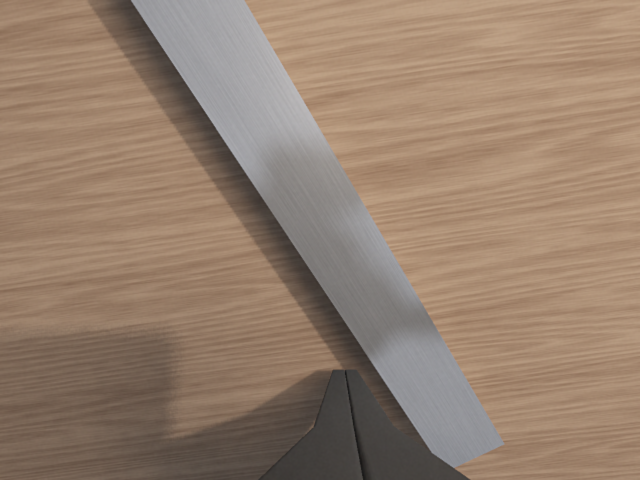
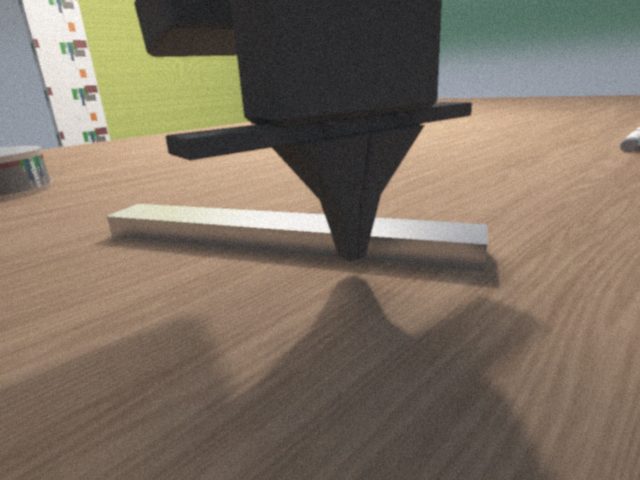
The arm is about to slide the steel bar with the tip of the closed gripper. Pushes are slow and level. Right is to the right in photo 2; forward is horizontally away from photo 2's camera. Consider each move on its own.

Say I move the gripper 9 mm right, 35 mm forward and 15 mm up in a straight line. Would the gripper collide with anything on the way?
Yes.

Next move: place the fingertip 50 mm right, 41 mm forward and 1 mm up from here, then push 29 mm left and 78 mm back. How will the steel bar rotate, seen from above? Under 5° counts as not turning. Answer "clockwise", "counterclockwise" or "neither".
clockwise

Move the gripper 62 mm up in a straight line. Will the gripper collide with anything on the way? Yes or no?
No
